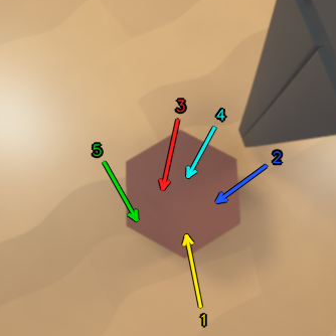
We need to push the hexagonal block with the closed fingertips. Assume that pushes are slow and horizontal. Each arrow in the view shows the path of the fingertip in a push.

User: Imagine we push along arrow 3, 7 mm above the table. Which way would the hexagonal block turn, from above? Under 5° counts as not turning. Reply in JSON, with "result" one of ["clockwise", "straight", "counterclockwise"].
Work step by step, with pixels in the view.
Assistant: The push goes from [177, 120] to [162, 188].
In the view, it goes mostly down.
The center of mass is at [179, 196].
The push's line passes left of the center of mass.
Pushing down, left of the center of mass, turns it counterclockwise.
Answer: {"result": "counterclockwise"}
